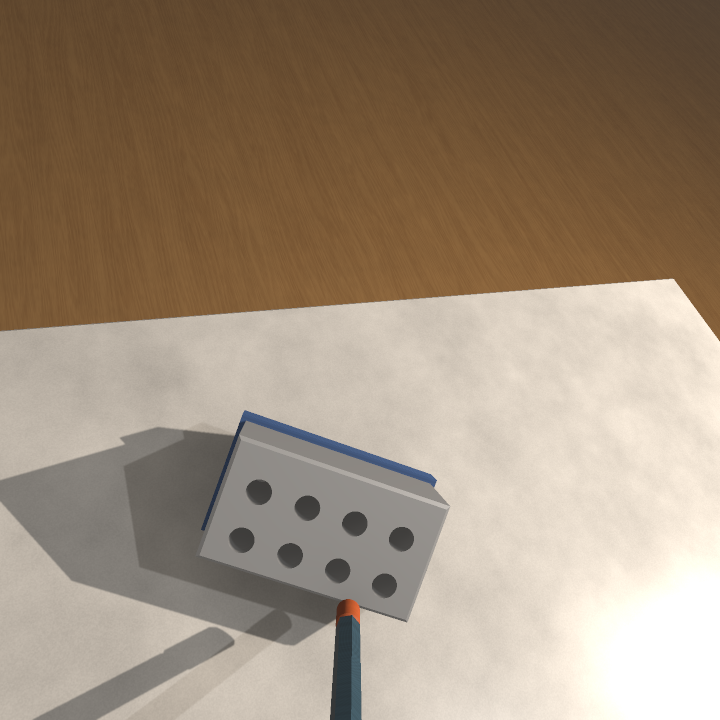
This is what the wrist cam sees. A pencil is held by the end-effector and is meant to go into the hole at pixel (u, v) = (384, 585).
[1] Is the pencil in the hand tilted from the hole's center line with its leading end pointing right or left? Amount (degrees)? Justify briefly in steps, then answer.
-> Leading end at (348, 609)
50 mm back along its center line: (346, 676)
If it were straight, that would be at (361, 676)
The difference has a component of 14.6 px left
At about 2.98 px/mm, that's 14.6 / 2.98 = 4.9 mm
Its rear end leans asin(4.9 / 50) = 6° that way, so its leading end points right
Answer: Right, 6 degrees

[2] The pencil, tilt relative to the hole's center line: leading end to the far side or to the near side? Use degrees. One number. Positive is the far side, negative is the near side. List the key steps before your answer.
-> If it were straight, the pencil would be seen about 26° from end-on
It's seen about 25° from end-on
Its rear end leans 26 - 25 = 1° to the near side, so its leading end points to the far side
Answer: 1

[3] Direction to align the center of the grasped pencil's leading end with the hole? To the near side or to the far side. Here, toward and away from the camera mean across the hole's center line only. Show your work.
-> Leading end at (348, 609), hole at (384, 585)
Gap along the axis ≈ 1.7 mm
Pushed straight in, it lands at (347, 607)
Its miss has a component of 9.9 px to the far side
Scale that way ≈ 2.28 px/mm
Offset = 9.9 / 2.28 = 4.3 mm
Answer: Near side
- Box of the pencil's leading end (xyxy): [339, 600, 357, 618]
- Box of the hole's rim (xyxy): [371, 573, 396, 598]
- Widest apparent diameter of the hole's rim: 26 px
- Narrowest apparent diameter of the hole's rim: 24 px
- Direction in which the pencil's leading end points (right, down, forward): [0.00, -0.06, 1.00]
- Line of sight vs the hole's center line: 25 degrees
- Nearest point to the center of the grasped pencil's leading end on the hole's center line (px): (384, 587)
